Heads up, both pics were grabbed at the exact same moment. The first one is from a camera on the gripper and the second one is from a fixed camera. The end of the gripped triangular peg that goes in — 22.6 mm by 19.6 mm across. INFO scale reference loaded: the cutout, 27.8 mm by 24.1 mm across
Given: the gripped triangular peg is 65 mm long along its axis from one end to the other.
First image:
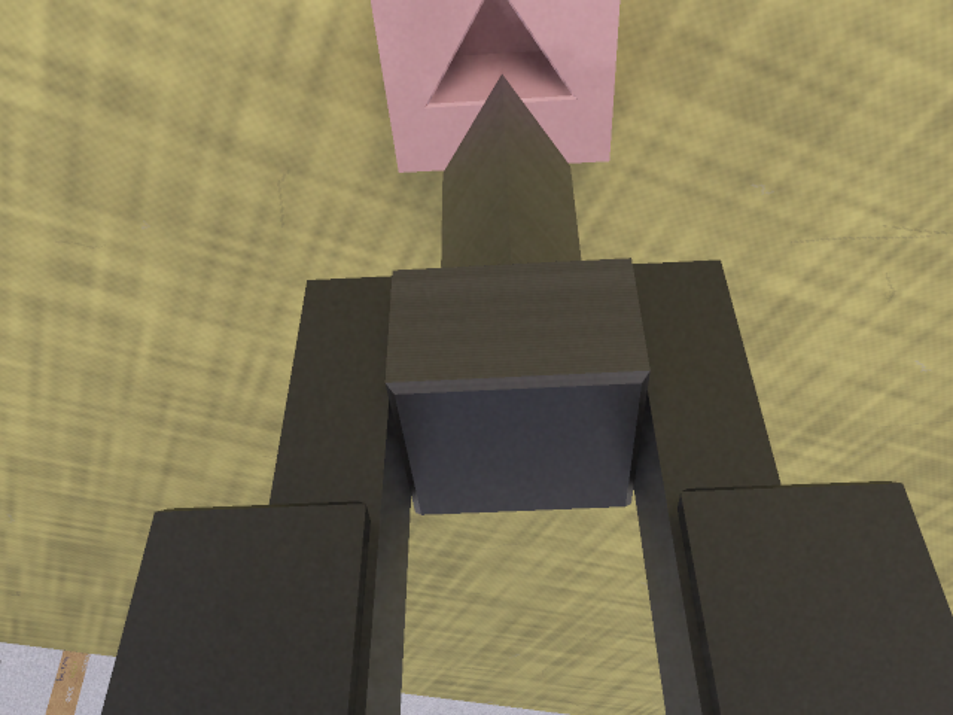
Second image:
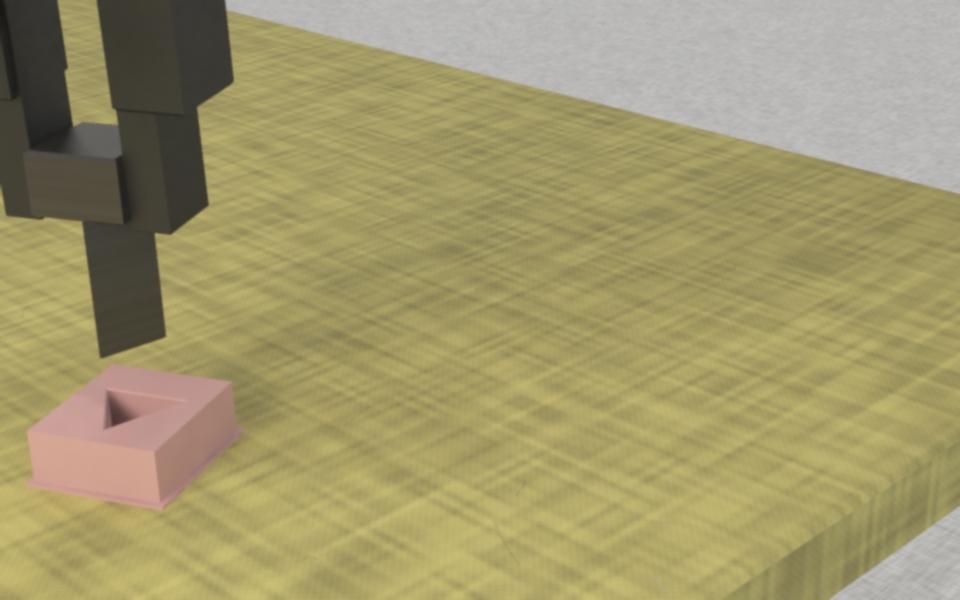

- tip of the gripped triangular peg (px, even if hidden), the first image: (504, 137)
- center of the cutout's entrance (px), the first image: (498, 64)
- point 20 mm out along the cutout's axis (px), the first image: (501, 131)
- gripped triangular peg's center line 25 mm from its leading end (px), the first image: (509, 238)
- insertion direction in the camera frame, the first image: [-0.01, -0.78, 0.63]
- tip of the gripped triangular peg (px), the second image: (123, 342)
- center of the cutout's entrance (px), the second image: (132, 405)
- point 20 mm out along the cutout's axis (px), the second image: (125, 347)
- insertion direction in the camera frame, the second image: [0.02, 0.92, 0.40]
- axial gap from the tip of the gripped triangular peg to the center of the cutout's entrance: 21.3 mm
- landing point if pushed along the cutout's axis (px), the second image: (130, 405)
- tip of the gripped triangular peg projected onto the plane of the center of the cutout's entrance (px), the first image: (501, 65)
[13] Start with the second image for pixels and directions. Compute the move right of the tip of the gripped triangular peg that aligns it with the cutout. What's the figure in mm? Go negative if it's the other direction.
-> 0.4
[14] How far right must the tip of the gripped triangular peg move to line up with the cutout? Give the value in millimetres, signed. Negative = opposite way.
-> 0.4
